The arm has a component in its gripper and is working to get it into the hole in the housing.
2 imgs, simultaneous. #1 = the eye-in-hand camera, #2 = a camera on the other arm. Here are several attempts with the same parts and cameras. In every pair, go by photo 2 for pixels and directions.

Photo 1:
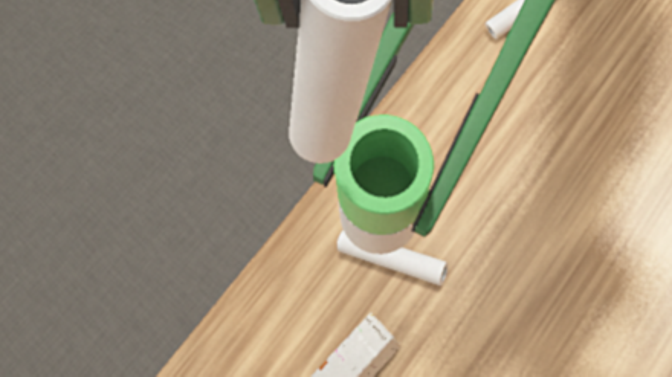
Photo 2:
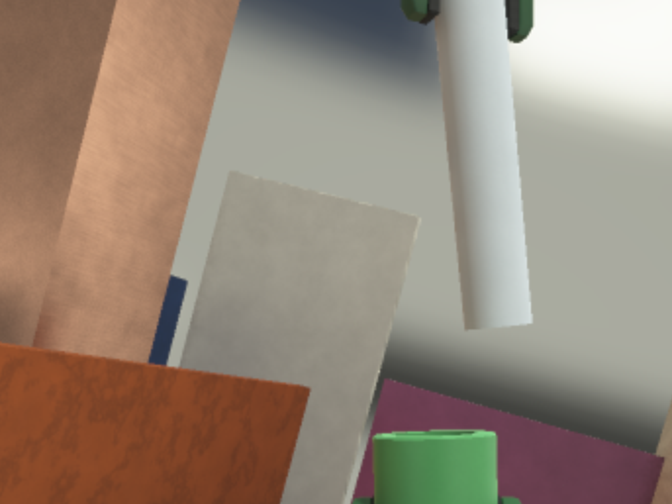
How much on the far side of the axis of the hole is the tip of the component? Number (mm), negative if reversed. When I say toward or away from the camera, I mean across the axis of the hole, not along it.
+5.5
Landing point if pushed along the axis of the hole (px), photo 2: (500, 430)
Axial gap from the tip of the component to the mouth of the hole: 19.2 mm

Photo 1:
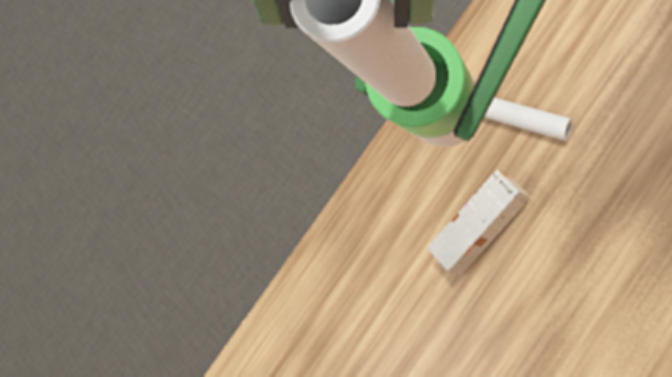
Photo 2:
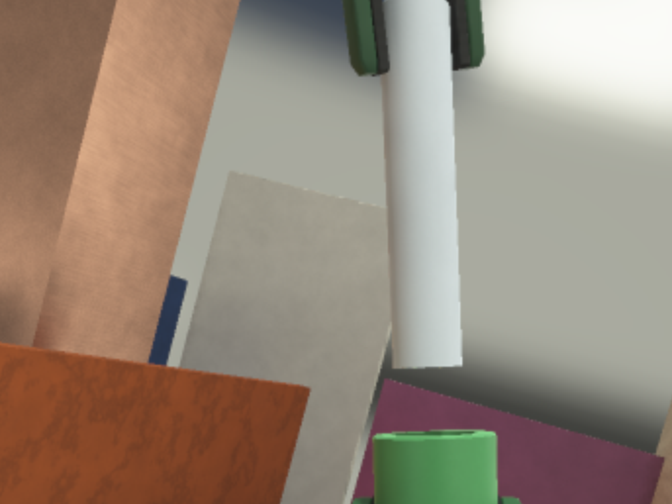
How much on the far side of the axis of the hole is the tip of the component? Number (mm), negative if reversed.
+1.7
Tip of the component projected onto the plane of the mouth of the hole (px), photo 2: (429, 433)
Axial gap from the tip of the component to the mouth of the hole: 11.9 mm

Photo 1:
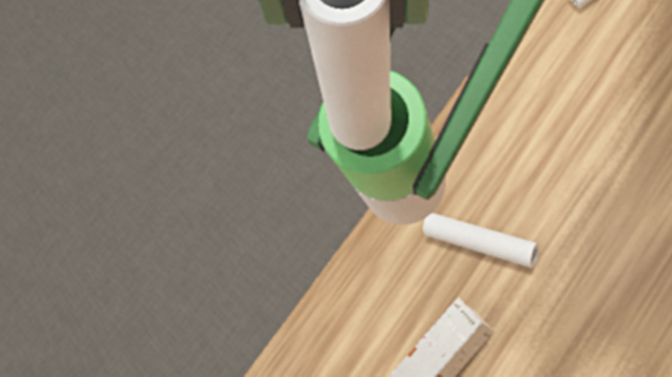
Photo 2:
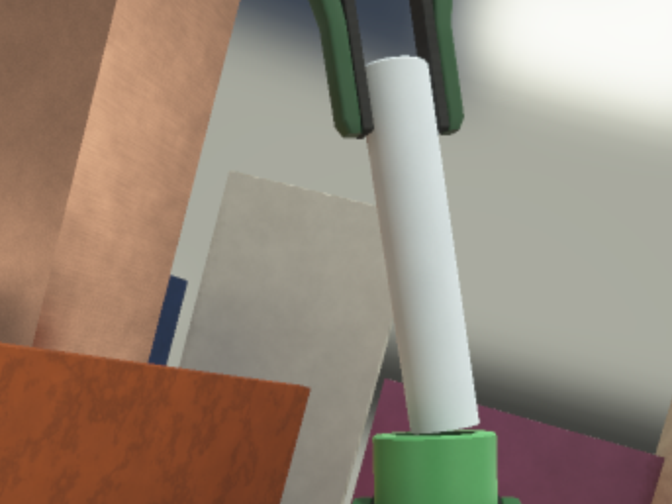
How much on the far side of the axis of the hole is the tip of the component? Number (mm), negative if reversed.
+1.2
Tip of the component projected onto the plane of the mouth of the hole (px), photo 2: (445, 433)
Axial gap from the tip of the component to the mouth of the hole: 1.0 mm

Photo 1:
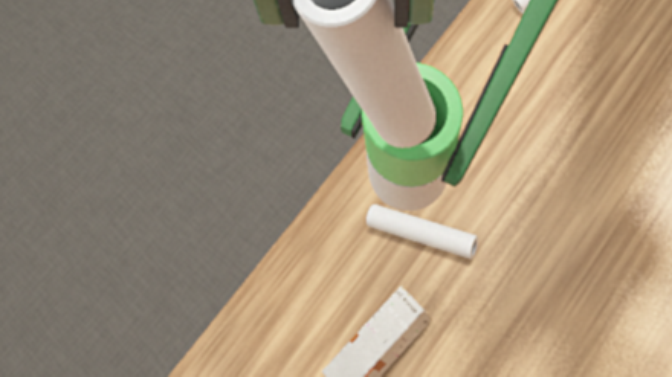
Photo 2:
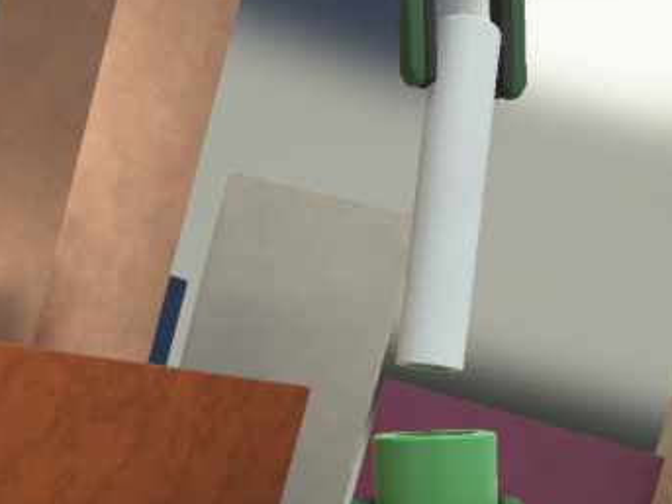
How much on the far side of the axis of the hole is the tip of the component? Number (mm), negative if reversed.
+5.6
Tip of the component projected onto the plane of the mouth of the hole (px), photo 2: (430, 432)
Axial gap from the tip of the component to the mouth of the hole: 12.1 mm

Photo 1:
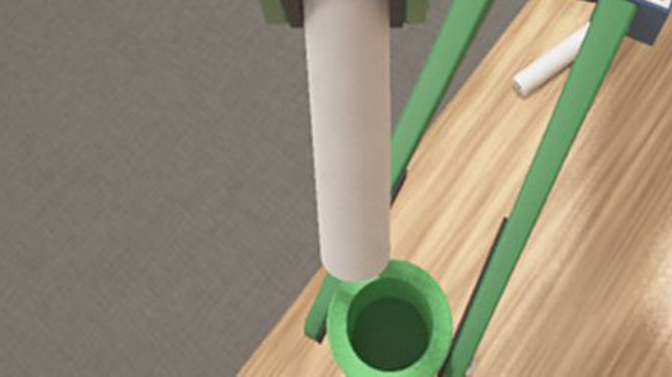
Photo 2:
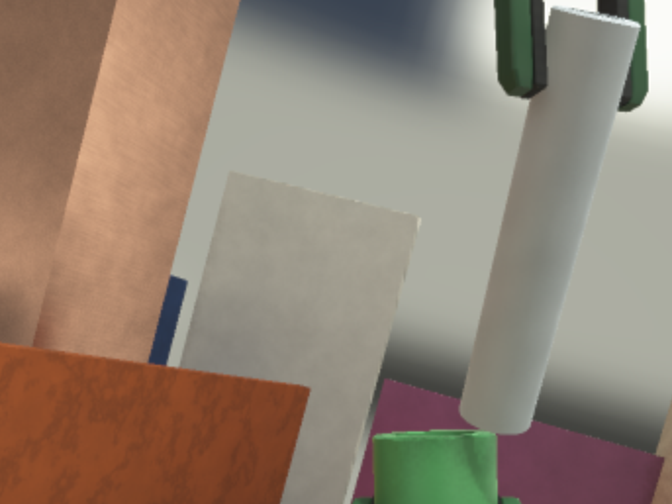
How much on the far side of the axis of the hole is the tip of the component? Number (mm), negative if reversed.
-7.3
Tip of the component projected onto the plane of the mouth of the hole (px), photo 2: (495, 434)
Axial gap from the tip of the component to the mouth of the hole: 3.1 mm

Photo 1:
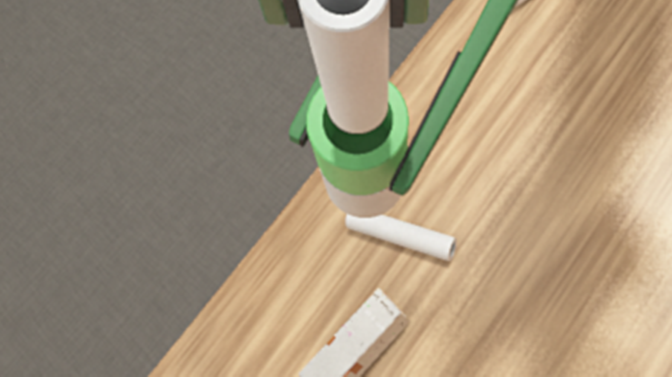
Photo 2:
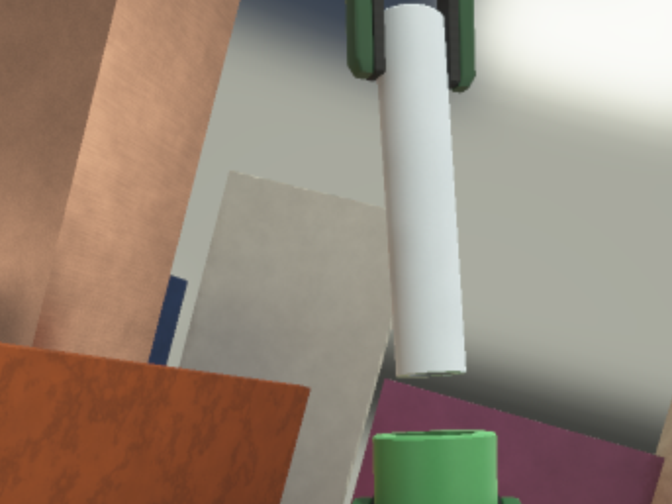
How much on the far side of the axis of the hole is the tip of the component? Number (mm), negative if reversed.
-0.4
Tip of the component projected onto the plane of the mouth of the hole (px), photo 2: (432, 433)
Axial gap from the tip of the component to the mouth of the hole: 10.6 mm
